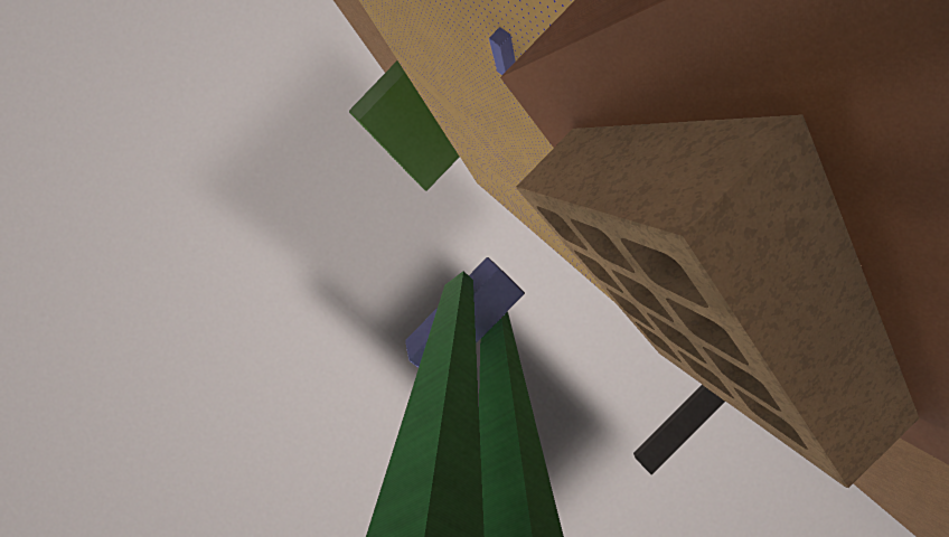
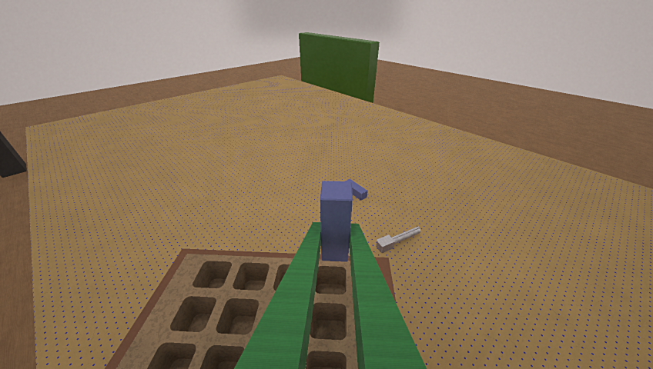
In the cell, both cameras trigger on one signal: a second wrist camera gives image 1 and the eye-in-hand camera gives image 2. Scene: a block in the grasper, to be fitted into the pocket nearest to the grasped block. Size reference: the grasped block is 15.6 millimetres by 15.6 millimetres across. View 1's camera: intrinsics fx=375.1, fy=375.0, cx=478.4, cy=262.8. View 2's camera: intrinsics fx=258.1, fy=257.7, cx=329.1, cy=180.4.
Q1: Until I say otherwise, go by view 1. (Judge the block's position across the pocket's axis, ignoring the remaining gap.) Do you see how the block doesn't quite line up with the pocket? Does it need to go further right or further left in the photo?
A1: It needs to go further right.
